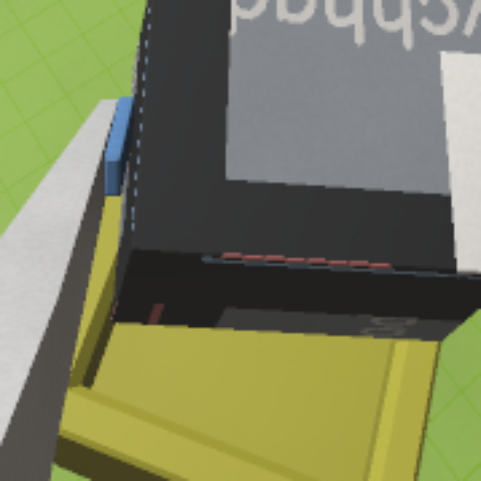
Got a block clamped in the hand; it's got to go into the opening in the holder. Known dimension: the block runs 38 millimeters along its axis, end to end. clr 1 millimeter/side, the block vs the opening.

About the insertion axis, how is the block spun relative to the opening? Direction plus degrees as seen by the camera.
CCW 17.0°
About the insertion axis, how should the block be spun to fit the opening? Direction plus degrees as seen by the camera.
CW 17.0°
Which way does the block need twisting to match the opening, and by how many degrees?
Clockwise, 17.0°
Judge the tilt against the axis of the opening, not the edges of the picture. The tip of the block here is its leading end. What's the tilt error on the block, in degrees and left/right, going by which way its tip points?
5.8° left
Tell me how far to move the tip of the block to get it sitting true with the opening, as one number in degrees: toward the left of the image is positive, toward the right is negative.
-5.8°
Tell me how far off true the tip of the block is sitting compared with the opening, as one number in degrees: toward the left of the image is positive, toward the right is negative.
5.8°
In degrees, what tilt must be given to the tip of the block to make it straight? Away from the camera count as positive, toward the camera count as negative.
-7.0°
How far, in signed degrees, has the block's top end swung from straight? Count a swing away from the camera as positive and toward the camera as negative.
-7.0°
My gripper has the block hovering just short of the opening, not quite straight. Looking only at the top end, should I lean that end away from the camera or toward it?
Away from the camera.
